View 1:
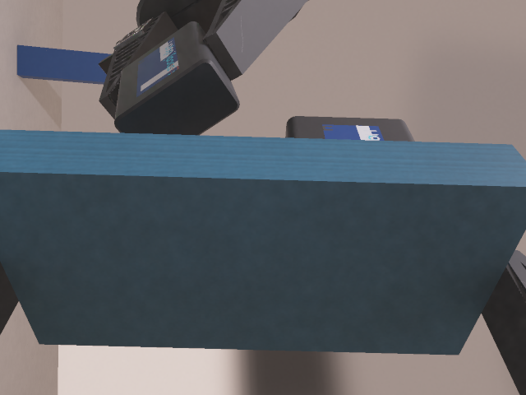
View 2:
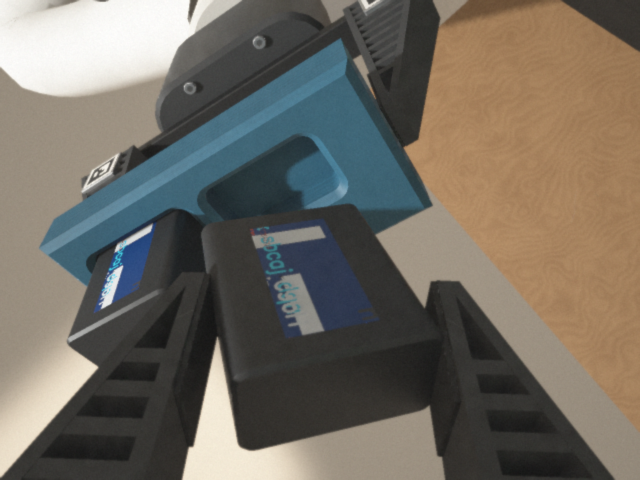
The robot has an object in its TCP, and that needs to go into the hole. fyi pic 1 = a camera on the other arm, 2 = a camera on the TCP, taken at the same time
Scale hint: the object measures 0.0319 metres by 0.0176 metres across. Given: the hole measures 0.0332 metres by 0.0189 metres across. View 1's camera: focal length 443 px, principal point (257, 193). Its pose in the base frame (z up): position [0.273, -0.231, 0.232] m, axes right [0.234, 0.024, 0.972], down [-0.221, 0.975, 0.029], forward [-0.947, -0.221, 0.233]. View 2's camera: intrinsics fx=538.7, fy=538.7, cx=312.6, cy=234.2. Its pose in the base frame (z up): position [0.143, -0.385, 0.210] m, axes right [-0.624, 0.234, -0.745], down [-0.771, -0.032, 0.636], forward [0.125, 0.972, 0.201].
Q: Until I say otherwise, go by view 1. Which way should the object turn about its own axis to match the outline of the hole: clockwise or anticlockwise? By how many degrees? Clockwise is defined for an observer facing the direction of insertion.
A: anticlockwise, 32°
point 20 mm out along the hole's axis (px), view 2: (273, 241)
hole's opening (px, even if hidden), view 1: (184, 208)
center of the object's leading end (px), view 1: (178, 115)
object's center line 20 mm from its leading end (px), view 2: (307, 310)
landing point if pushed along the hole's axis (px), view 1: (155, 186)
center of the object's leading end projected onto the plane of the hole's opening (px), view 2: (279, 166)
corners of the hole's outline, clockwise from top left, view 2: (199, 198), (307, 135), (345, 189), (242, 245)
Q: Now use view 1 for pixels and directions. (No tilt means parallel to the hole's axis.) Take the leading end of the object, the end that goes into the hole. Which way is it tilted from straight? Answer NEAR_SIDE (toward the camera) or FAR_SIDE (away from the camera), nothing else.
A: NEAR_SIDE
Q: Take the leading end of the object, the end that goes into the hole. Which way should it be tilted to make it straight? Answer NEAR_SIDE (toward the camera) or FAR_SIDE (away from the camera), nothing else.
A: FAR_SIDE
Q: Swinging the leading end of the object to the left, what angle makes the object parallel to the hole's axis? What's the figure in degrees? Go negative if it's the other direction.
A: 11
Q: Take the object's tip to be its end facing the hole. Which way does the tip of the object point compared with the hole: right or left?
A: Right
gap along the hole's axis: 32.4 mm
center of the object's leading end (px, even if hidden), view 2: (282, 247)
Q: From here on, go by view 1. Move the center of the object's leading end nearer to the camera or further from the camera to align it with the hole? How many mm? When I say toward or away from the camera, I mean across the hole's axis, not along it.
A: further, 3.9 mm
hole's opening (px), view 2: (272, 193)
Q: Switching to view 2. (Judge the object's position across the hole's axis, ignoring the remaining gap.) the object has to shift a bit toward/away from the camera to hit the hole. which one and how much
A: away, 8.1 mm
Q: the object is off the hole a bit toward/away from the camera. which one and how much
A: toward, 8.1 mm
